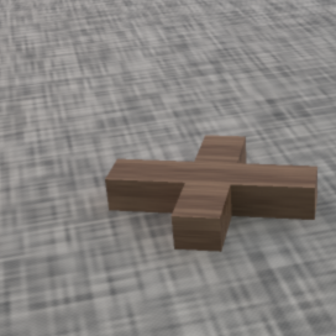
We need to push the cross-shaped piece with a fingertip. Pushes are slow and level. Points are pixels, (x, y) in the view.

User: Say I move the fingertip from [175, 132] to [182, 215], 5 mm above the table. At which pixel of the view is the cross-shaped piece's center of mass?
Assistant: [212, 188]

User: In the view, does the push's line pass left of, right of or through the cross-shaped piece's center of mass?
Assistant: Left of it

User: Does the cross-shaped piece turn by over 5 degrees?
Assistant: Yes.
